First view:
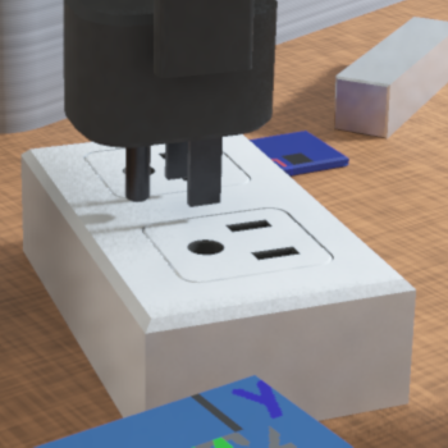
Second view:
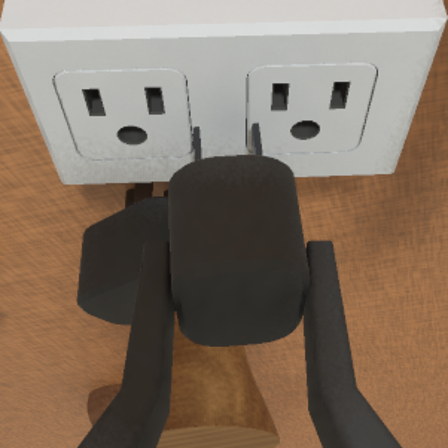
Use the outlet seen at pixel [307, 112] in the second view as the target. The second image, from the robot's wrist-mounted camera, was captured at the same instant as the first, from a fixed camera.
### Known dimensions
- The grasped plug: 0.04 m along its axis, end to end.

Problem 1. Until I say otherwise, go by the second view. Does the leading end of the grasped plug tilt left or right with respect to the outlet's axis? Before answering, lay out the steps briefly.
Leading end at x=226, y=147
30 mm back along its center line: x=237, y=265
If it were straight, that would be at x=231, y=265
The difference has a component of 6.2 px right
At about 4.96 px/mm, that's 6.2 / 4.96 = 1.2 mm
Its rear end leans asin(1.2 / 30) = 2° that way, so its leading end points left
Answer: left
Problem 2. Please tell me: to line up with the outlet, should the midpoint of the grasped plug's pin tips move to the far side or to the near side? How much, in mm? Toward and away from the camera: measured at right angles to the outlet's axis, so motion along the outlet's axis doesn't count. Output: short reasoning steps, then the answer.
The second view: leading end at x=226, y=147, outlet at x=307, y=112
The first view: leading end at x=166, y=194, outlet at x=236, y=243
Let g be the gap along the axis, d the offset away from the second view's camera, and s the offset to the right in the second view
s ≈ -18.6 mm
In the second view it looks 5.1 mm out along the axis: 0.76 g + 0.65 d + 0.06 s = 5.1
In the first view it looks 8.8 mm out along the axis: 0.91 g - 0.19 d - 0.37 s = 8.8
Solving: g = 3.3 mm, d = 5.7 mm
Answer: near side, 5.7 mm
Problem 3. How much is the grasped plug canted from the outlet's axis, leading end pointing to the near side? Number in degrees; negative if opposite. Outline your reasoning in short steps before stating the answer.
If it were straight, the grasped plug would be seen about 52° from end-on
It's seen about 52° from end-on
Its rear end leans 52 - 52 = 0°
Answer: 0
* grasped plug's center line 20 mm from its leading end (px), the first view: x=168, y=96
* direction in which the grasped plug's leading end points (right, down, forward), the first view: [-0.03, 0.94, 0.35]
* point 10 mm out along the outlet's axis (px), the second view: x=312, y=149
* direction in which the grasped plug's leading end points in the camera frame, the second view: [-0.09, -0.86, 0.50]
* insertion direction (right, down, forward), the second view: [-0.05, -0.86, 0.51]
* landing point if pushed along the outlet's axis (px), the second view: x=225, y=136
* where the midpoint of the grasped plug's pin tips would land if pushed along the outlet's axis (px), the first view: x=166, y=210
